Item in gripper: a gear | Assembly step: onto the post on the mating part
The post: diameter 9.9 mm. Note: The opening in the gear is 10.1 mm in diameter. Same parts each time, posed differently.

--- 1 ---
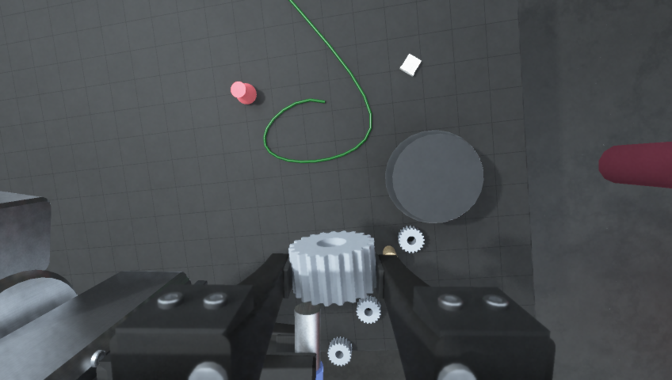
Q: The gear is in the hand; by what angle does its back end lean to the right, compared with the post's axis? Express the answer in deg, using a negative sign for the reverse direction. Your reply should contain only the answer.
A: -5

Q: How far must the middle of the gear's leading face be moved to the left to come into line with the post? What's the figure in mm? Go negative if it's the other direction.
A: +10
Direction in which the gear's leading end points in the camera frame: [0.09, 0.99, 0.13]
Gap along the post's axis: 13 mm

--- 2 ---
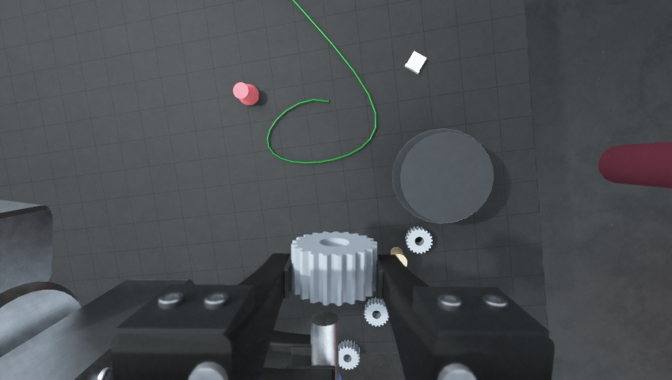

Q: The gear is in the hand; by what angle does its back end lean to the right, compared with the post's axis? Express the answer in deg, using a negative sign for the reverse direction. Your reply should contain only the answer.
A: +1

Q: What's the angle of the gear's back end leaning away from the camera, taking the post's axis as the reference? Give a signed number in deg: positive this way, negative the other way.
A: 0

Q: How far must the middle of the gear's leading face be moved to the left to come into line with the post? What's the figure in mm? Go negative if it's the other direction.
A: +3
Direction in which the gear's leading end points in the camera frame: [-0.01, 0.99, 0.13]
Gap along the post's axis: 14 mm

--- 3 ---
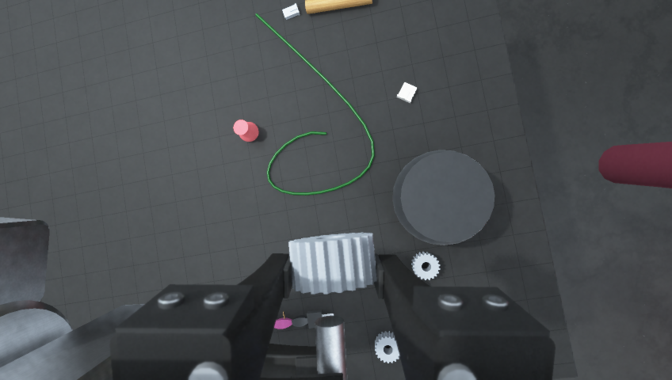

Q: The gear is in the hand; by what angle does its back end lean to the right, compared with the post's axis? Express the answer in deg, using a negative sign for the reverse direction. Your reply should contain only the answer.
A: -2

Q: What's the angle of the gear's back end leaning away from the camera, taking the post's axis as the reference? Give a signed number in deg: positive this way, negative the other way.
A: +3

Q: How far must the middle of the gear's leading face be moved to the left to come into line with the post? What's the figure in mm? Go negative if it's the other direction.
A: +3
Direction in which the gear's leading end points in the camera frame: [0.10, 0.99, -0.06]
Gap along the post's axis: 12 mm

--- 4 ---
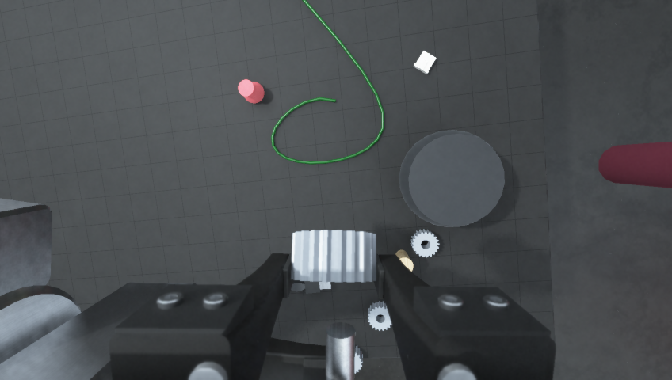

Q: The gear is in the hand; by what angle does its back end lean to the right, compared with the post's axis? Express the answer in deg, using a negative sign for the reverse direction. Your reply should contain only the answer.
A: 0

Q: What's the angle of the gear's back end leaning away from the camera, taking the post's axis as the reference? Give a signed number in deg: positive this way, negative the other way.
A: +20

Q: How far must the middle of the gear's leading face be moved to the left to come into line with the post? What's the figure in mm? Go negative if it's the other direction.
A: -2
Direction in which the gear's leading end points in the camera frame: [-0.02, 0.98, -0.22]
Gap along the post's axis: 16 mm

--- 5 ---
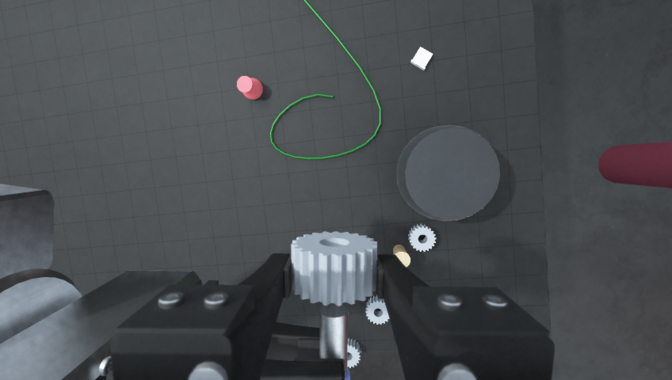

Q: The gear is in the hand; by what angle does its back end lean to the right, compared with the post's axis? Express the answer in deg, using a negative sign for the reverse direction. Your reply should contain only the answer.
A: 0

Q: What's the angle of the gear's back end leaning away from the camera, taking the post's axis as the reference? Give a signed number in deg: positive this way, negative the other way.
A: 0

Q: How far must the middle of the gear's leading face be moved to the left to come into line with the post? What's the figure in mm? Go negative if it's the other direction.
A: 0
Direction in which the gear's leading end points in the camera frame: [-0.01, 0.99, 0.13]
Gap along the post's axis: 9 mm

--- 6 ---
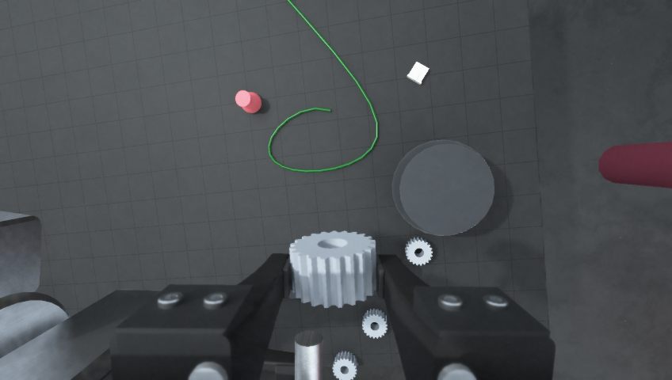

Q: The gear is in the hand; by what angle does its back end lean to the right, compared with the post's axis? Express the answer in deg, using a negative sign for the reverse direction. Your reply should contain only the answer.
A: -4

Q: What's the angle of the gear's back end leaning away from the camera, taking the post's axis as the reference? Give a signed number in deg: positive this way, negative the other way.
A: -3

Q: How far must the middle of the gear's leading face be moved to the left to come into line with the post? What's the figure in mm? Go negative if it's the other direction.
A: +9
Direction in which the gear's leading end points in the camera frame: [0.05, 0.98, 0.16]
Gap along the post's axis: 19 mm

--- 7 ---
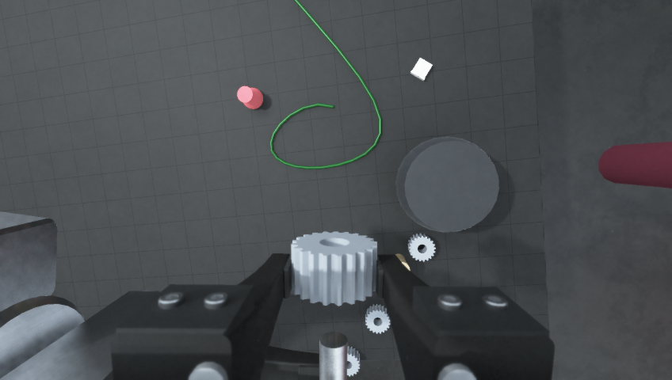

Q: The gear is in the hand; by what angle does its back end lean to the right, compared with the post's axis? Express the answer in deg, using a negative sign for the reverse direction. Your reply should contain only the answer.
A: 0

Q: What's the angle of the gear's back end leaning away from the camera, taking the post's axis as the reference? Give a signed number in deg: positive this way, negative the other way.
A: 0

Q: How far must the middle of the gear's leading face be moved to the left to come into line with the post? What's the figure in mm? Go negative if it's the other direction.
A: 0
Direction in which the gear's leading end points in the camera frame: [-0.01, 0.99, 0.13]
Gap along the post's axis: 20 mm
